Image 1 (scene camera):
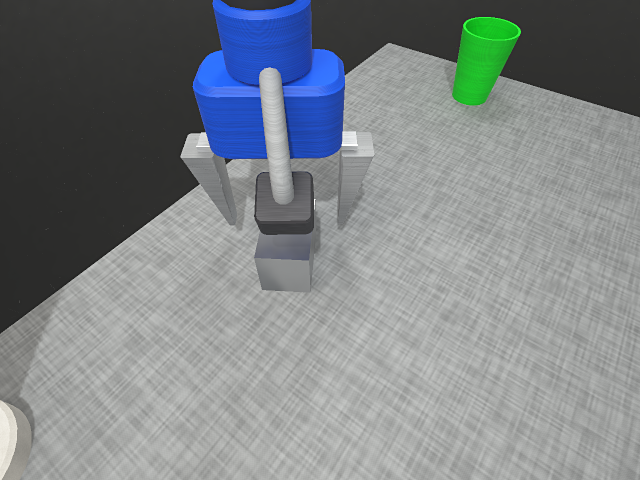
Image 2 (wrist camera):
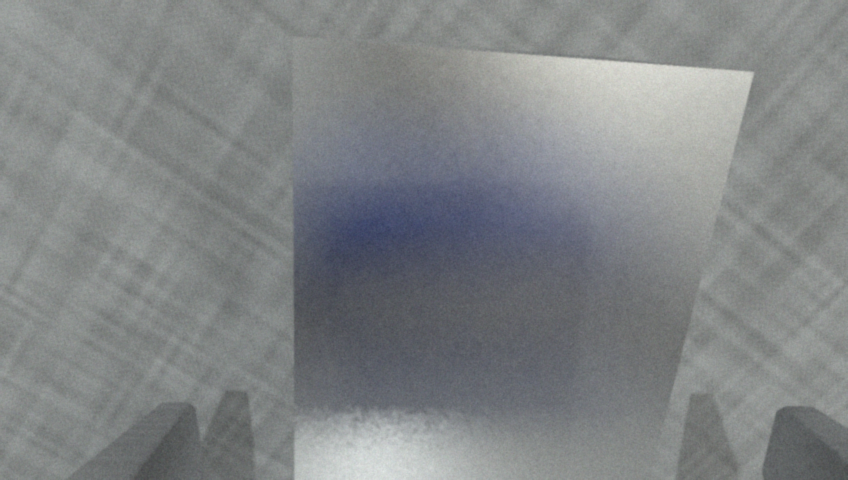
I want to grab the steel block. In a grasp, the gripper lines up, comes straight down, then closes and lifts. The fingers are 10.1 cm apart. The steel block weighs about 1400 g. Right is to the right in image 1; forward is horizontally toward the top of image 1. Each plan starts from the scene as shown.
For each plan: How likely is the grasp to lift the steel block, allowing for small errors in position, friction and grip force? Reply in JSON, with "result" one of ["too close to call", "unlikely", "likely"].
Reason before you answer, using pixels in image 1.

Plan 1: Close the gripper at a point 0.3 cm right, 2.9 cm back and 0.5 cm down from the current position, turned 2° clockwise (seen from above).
Open fingertips: (236, 243) and (341, 246)
Their height above the table: 2.4 cm
Way in: clear.
The fingers overlap it by 2.8 cm from their tips.
Width at the pads: 4.6 cm
Once gripped, the pads press on it head-on.
Weight: about 1400 g
Center of mass: (288, 244), 0.2 cm horizontally from the middle of where it's gripped
The pads can hold that.
Answer: {"result": "likely"}

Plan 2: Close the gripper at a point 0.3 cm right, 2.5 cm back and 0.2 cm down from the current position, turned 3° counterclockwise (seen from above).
Open fingertips: (236, 242) and (341, 238)
Their height above the table: 2.7 cm
Way in: clear.
The fingers overlap it by 2.5 cm from their tips.
Width at the pads: 4.8 cm
Once gripped, the pads press on it about 5° from head-on.
Weight: about 1400 g
Center of mass: (288, 244), 0.4 cm horizontally from the middle of where it's gripped
The pads can hold that.
Answer: {"result": "likely"}

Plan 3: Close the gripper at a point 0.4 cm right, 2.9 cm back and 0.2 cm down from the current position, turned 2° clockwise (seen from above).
Open fingertips: (236, 242) and (342, 245)
Their height above the table: 2.7 cm
Way in: clear.
The fingers overlap it by 2.5 cm from their tips.
Width at the pads: 4.6 cm
Once gripped, the pads press on it head-on.
Weight: about 1400 g
Center of mass: (288, 244), 0.2 cm horizontally from the middle of where it's gripped
The pads can hold that.
Answer: {"result": "likely"}

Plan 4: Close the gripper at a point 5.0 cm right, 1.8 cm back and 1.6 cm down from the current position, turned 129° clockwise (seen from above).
Open fingertips: (304, 276) and (365, 213)
Their height above the table: 1.3 cm
Way in: a finger hits the steel block at (297, 248).
Answer: {"result": "unlikely"}

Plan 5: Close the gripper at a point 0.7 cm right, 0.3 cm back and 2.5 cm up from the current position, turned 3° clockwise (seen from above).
Open fingertips: (238, 201) and (345, 205)
Their height above the table: 5.4 cm
Way in: clear.
Between the pads: nothing. They close 0.2 cm short of it.
Answer: {"result": "unlikely"}

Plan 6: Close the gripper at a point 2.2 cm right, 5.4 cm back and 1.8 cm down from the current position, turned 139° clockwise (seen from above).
Open fingertips: (265, 306) and (346, 246)
Their height above the table: 1.1 cm
Way in: clear.
The fingers overlap it by 4.2 cm from their tips.
They meet a corner or a slope.
That's too steep for friction to hold.
Answer: {"result": "unlikely"}
